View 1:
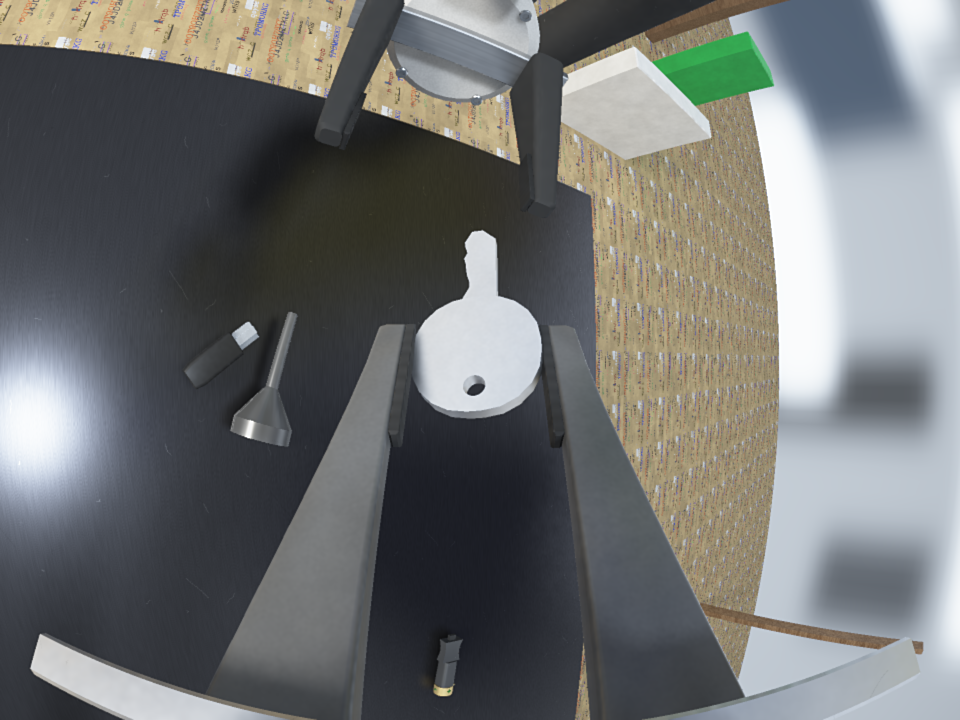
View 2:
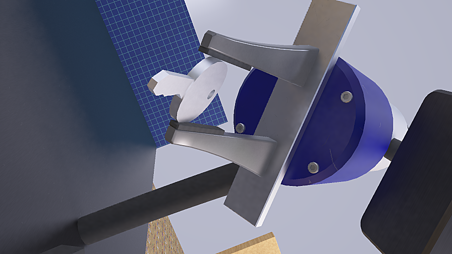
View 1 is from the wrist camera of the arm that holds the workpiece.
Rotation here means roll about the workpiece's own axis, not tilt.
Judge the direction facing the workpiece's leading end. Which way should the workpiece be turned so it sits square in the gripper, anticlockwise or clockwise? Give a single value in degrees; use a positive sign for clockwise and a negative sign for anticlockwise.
-12
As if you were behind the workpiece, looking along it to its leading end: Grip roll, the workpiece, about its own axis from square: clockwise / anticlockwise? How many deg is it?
12° anticlockwise
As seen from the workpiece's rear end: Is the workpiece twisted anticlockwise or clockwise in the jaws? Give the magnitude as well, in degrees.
12° anticlockwise
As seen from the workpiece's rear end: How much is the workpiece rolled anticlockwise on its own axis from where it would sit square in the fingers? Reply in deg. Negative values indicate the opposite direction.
12
